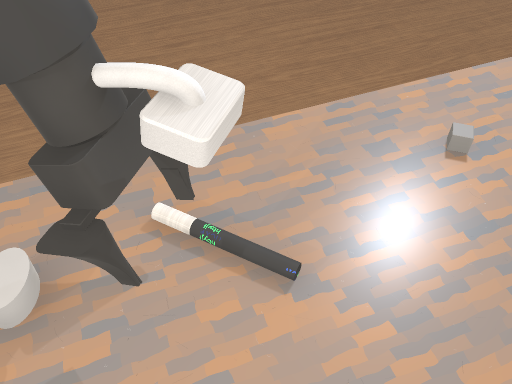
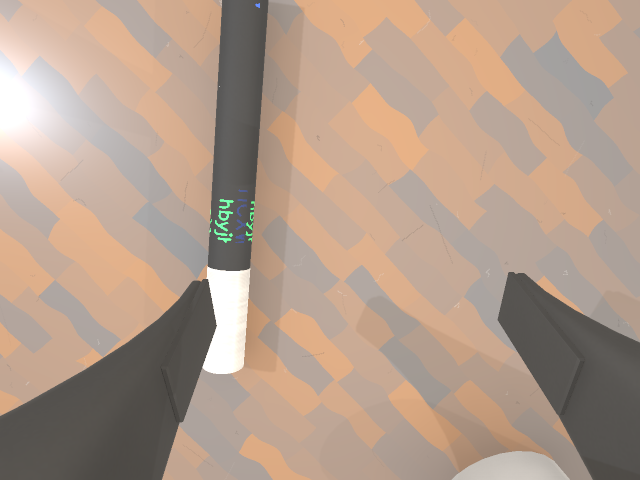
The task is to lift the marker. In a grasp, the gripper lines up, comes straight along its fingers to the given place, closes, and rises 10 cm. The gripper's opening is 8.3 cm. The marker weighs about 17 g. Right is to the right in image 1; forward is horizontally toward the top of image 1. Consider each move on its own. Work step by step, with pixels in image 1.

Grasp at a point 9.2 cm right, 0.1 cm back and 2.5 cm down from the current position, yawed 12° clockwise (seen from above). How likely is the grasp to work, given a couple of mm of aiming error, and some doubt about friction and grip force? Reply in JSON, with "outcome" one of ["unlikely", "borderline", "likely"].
Open fingertips: (251, 296) and (303, 225)
Their height above the table: 2.2 cm
Way in: clear.
Between the pads: nothing. They close 0.4 cm short of it.
Answer: {"outcome": "unlikely"}

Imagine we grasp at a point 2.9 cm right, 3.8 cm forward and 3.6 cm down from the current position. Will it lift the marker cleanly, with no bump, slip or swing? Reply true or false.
Open fingertips: (183, 265) and (223, 195)
Their height above the table: 1.1 cm
Way in: clear.
The fingers overlap it by 0.8 cm from their tips.
Width at the pads: 1.5 cm
Once gripped, the pads press on it about 15° from head-on.
Weight: about 17 g
Center of mass: (223, 239)
The pads can hold that.
Answer: true

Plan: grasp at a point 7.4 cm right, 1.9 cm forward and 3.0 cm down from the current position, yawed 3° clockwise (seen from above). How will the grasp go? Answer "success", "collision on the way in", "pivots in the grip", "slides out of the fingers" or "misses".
Open fingertips: (235, 280) and (275, 208)
Their height above the table: 1.7 cm
Way in: clear.
The fingers overlap it by 0.2 cm from their tips.
They meet a corner or a slope.
That's too steep for friction to hold.
Answer: slides out of the fingers

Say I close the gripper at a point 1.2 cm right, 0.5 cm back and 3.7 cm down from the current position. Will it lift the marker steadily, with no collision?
Open fingertips: (156, 312) and (202, 232)
Their height above the table: 1.0 cm
Way in: a finger hits the marker at (194, 223).
Answer: No.

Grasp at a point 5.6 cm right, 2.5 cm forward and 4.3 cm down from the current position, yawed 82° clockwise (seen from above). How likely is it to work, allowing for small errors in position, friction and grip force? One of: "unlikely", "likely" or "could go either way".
Open fingertips: (189, 237) and (282, 254)
Their height above the table: 0.4 cm
Way in: a finger hits the marker at (190, 217).
Answer: unlikely

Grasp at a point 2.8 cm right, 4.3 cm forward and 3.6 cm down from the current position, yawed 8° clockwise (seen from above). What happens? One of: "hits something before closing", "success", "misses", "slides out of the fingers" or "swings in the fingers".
Open fingertips: (177, 258) and (228, 194)
Their height above the table: 1.1 cm
Way in: clear.
The fingers overlap it by 0.9 cm from their tips.
Width at the pads: 1.5 cm
Once gripped, the pads press on it about 5° from head-on.
Weight: about 17 g
Center of mass: (223, 239)
The pads can hold that.
Answer: success

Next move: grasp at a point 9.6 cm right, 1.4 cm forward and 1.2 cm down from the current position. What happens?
Open fingertips: (266, 274) and (299, 198)
Their height above the table: 3.5 cm
Way in: clear.
Between the pads: nothing. They close 1.7 cm short of it.
Answer: The fingers miss it, and close on air.
